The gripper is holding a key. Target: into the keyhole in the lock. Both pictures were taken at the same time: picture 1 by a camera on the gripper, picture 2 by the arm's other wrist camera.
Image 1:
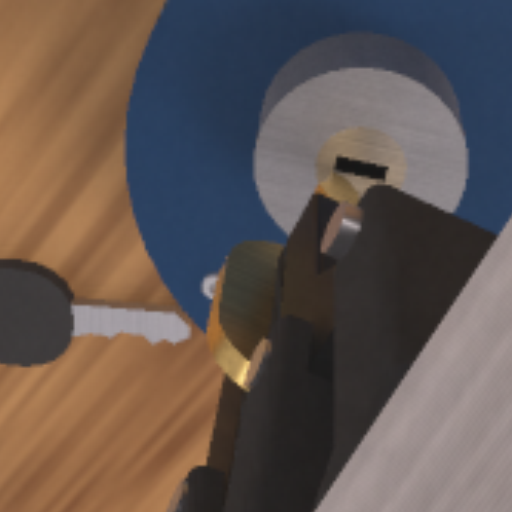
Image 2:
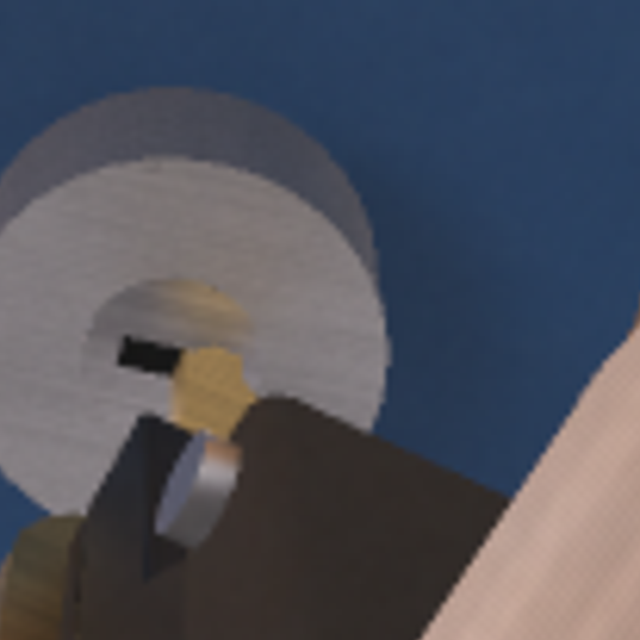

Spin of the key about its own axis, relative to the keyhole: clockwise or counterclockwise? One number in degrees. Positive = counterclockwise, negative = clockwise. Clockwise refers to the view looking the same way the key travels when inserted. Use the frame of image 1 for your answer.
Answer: -13
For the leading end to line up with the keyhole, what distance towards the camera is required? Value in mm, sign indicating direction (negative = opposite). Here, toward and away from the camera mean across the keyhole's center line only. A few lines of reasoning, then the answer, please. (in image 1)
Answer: Image 1: leading end at (334, 179), keyhole at (360, 168)
Image 2: leading end at (224, 362), keyhole at (171, 361)
Let g be the gap along the axis, d the offset away from image 1's camera, and s the offset to the right in image 1
s ≈ -3.7 mm
In image 1 it looks 1.5 mm out along the axis: 0.45 g + 0.89 d + 0.02 s = 1.5
In image 2 it looks -0.1 mm out along the axis: 0.45 g - 0.89 d + 0.03 s = -0.1
Solving: g = 1.8 mm, d = 0.9 mm
=> +0.9
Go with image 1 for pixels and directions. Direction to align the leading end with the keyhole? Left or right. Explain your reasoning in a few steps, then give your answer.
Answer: Leading end at (334, 179), keyhole at (360, 168)
Gap along the axis ≈ 1.8 mm
Pushed straight in, it lands at (334, 173)
Its miss has a component of 26.0 px left
Scale that way ≈ 7.06 px/mm
Offset = 26.0 / 7.06 = 3.7 mm
=> right
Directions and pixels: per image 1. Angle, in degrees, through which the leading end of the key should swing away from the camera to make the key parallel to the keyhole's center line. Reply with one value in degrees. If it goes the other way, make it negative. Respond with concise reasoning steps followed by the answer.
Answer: If it were straight, the key would be seen about 27° from end-on
It's seen about 25° from end-on
Its rear end leans 27 - 25 = 2° closer to the camera, so its leading end points farther from the camera
=> -2
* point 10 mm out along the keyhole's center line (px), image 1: (361, 202)
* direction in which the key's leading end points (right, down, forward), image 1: [-0.01, -0.47, 0.88]
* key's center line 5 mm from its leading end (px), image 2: (223, 398)
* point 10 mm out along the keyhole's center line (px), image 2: (168, 429)
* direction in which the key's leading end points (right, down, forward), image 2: [0.01, -0.53, 0.85]
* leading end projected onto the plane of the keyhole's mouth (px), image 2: (224, 351)
